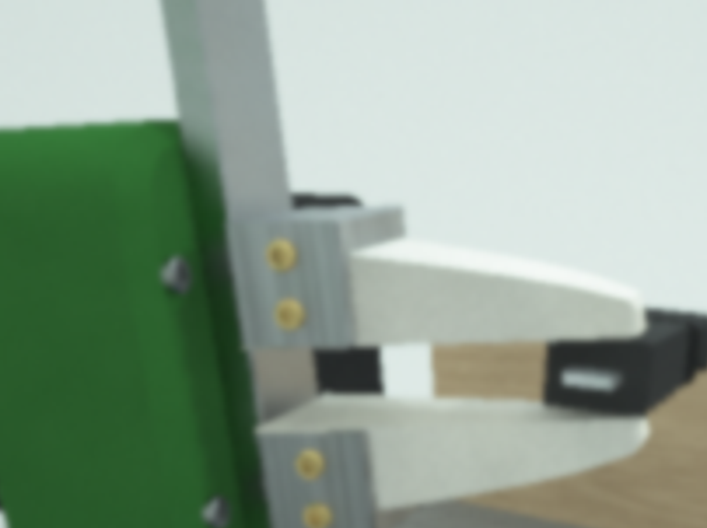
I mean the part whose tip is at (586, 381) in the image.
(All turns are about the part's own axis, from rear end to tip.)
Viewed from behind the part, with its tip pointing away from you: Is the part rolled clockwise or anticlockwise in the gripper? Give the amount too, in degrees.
anticlockwise, 7°
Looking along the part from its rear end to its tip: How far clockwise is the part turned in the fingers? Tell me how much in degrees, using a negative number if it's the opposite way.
-7
